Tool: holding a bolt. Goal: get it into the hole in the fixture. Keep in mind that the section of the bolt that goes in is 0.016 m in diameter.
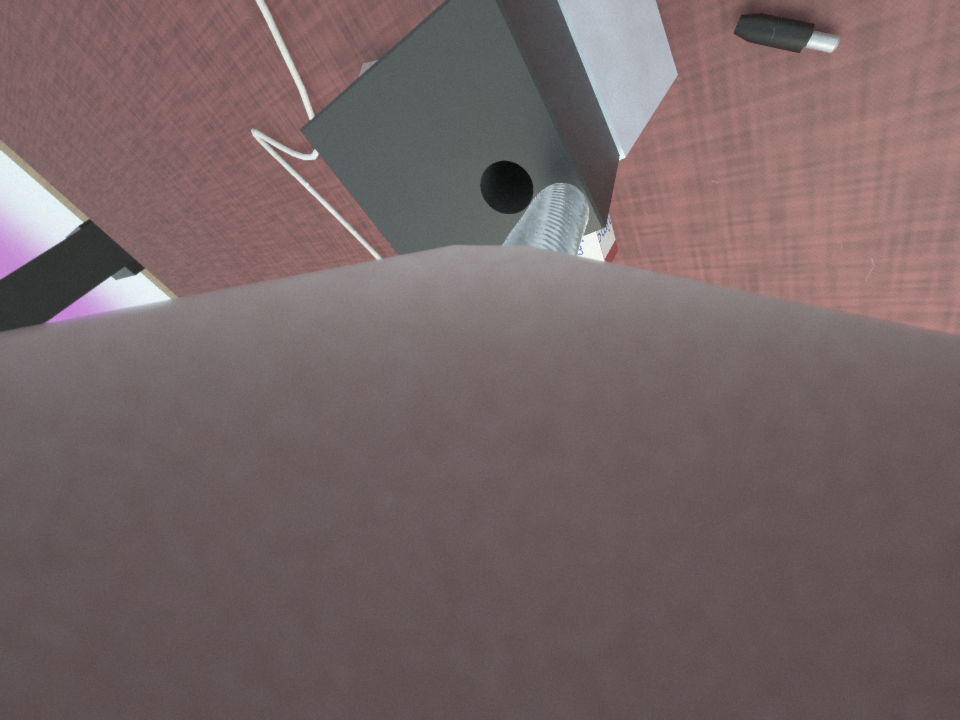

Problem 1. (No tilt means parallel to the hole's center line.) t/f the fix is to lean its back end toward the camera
false
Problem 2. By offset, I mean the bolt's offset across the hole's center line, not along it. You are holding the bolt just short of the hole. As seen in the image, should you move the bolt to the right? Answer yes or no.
No
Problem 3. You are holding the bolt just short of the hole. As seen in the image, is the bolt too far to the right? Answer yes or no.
Yes
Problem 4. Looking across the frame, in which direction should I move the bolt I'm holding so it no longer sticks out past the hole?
To the left.
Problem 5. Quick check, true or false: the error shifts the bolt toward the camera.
True
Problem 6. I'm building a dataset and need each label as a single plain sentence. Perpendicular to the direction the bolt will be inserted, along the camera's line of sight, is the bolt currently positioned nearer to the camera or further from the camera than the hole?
It is positioned nearer to the camera.
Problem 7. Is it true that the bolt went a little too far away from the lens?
No
